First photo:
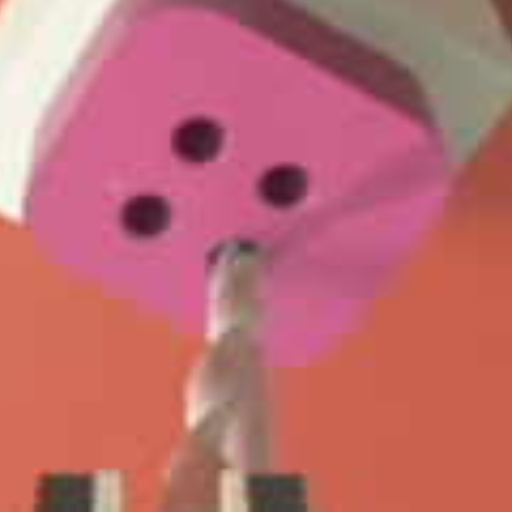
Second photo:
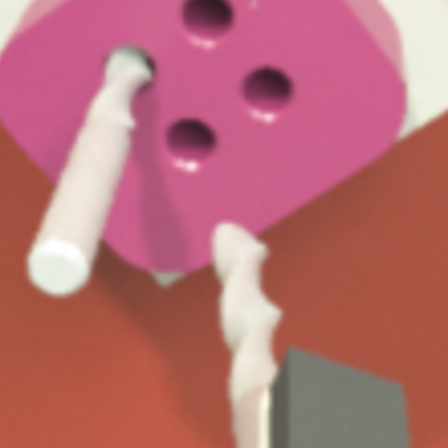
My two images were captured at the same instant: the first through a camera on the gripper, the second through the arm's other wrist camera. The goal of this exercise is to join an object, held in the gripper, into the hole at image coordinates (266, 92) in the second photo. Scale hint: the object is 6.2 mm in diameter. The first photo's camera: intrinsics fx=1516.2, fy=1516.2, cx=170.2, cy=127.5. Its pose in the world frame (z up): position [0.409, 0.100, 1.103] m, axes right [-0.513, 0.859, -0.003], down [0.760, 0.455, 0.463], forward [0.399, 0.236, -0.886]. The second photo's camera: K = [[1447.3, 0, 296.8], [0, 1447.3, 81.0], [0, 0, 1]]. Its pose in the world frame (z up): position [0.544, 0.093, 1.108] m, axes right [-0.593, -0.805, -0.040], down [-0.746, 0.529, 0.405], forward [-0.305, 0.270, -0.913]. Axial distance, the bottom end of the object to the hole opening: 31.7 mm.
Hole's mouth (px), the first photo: (200, 142)
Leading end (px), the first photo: (247, 275)
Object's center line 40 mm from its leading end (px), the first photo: (198, 489)
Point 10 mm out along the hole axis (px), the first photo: (201, 180)
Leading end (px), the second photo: (238, 240)
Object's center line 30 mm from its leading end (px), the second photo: (259, 369)
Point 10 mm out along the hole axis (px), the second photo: (262, 124)
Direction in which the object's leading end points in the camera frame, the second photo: [-0.11, -0.31, 0.94]
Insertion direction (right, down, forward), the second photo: [0.04, -0.41, 0.91]
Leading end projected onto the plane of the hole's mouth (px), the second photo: (256, 122)
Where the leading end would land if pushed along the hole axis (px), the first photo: (237, 139)

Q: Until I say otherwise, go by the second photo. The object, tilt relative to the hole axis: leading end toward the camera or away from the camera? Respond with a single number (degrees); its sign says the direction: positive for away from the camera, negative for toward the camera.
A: 7

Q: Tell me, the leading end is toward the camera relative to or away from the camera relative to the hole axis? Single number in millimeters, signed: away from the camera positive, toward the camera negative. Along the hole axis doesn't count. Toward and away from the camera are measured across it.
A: 5

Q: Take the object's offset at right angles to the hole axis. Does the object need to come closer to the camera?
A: Yes.
